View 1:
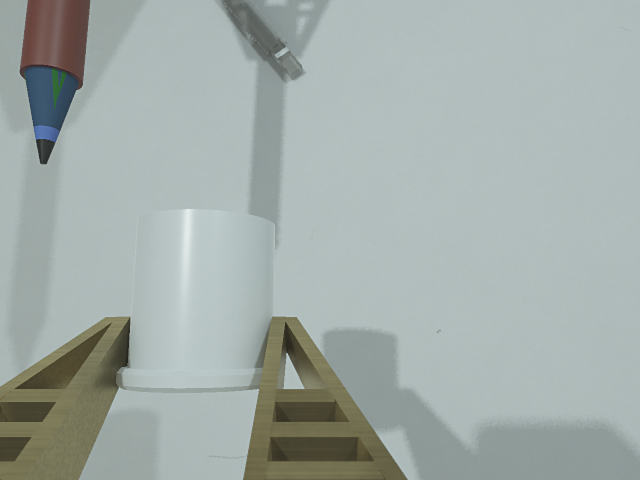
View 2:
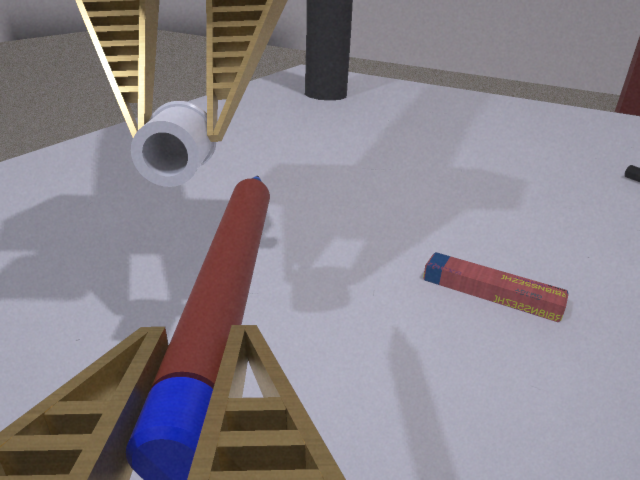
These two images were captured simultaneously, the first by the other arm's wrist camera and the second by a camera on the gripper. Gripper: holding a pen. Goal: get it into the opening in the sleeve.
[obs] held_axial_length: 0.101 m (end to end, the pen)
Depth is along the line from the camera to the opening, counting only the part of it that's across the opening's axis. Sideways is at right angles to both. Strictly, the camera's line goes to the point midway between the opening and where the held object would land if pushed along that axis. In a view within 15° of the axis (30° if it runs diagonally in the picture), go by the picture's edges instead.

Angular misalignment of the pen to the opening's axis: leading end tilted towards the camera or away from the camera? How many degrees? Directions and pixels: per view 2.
0°

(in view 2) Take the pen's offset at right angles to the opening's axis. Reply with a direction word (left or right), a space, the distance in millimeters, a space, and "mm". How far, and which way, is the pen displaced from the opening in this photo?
right 26.1 mm

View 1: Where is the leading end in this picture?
[43, 163]

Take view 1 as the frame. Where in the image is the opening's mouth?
[208, 225]

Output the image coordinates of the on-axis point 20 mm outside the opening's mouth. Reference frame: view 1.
[213, 104]

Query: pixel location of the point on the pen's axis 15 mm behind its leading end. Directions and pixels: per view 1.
[51, 80]

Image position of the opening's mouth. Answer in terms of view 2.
[165, 154]

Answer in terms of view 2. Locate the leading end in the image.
[257, 177]

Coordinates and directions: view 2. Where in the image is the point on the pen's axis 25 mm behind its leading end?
[247, 209]

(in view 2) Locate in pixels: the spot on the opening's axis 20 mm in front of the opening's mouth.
[145, 175]

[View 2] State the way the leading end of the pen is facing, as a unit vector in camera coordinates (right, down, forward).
[-0.01, -0.43, 0.90]

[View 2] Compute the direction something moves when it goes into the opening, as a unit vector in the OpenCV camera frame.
[-0.01, -0.43, 0.90]

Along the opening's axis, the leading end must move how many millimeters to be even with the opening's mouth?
11.5 mm

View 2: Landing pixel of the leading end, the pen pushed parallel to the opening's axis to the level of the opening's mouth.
[261, 165]

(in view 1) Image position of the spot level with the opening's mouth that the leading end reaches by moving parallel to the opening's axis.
[36, 230]
